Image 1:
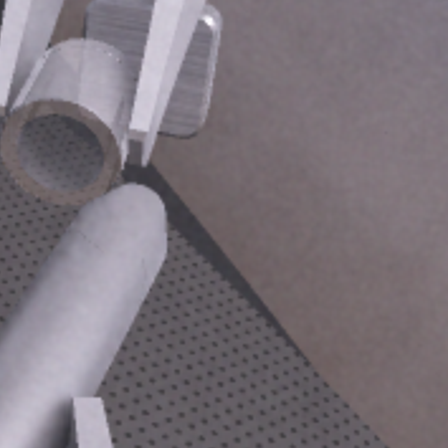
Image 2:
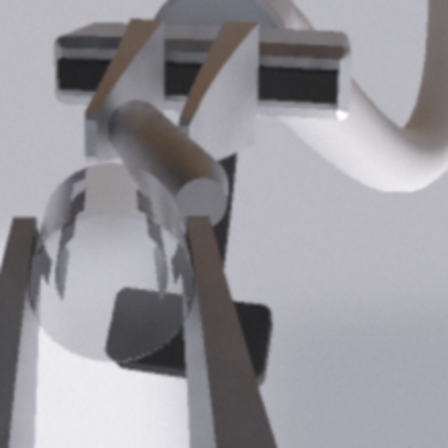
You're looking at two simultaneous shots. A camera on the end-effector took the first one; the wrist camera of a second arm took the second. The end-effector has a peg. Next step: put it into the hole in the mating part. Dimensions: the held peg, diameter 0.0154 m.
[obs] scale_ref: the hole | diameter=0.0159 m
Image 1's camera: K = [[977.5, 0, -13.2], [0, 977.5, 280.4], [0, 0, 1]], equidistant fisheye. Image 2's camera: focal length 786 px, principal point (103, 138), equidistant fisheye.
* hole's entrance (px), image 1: (59, 153)
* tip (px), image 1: (137, 209)
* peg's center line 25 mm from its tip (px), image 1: (85, 297)
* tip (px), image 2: (201, 204)
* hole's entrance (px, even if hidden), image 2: (111, 228)
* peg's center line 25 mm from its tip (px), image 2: (171, 170)
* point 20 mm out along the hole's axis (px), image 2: (111, 190)
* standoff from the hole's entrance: 12 mm
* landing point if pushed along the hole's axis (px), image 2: (209, 228)
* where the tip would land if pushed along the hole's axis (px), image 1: (148, 170)
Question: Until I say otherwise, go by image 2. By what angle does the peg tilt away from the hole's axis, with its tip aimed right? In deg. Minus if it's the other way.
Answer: 8
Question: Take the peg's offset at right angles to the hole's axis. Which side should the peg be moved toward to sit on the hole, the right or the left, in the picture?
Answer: left
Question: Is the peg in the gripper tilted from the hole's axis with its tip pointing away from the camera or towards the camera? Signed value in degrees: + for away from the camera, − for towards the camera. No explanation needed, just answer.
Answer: -1
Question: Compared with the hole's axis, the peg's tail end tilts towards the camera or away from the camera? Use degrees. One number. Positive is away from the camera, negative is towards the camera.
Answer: 1
